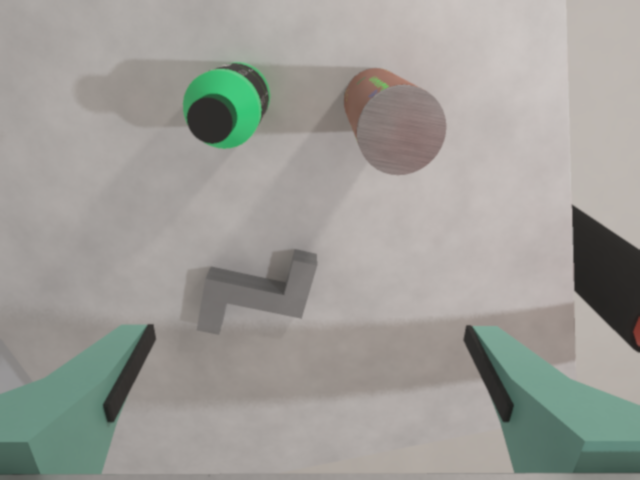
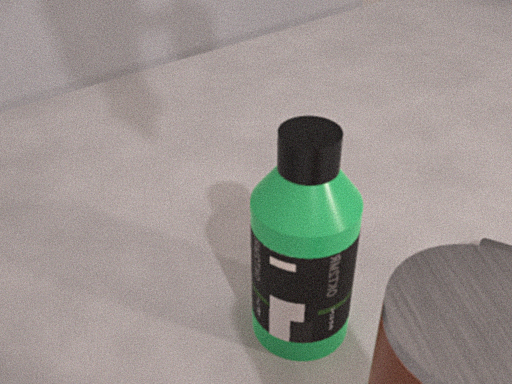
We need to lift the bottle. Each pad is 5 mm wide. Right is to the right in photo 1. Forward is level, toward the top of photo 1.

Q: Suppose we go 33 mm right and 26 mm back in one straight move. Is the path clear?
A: Yes.
